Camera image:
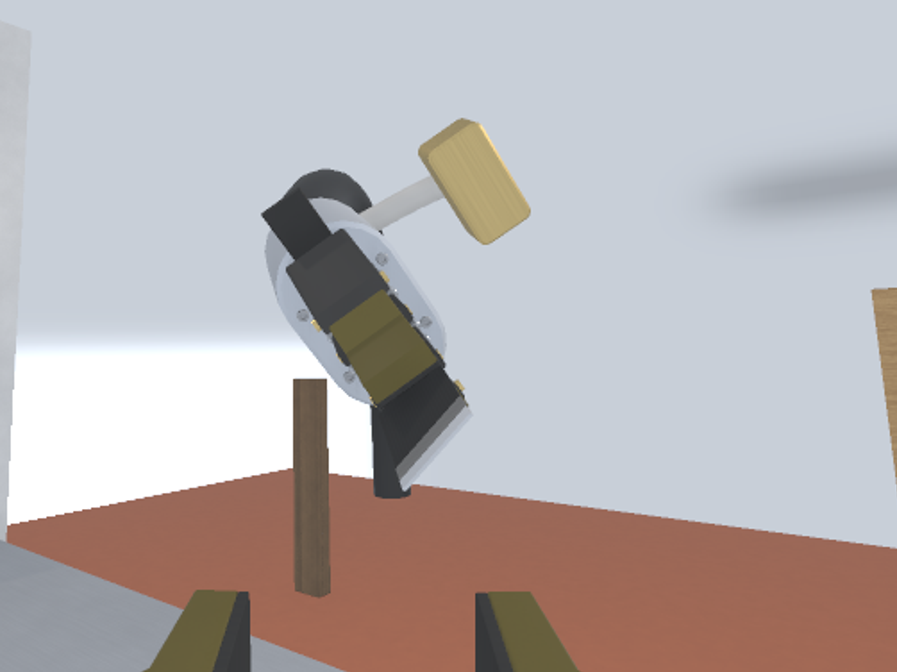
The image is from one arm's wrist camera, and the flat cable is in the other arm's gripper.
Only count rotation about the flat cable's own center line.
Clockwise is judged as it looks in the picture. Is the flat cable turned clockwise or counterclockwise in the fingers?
Counterclockwise

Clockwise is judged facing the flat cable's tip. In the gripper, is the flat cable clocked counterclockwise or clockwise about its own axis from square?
Counterclockwise

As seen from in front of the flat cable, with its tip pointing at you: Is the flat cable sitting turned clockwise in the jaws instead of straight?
No
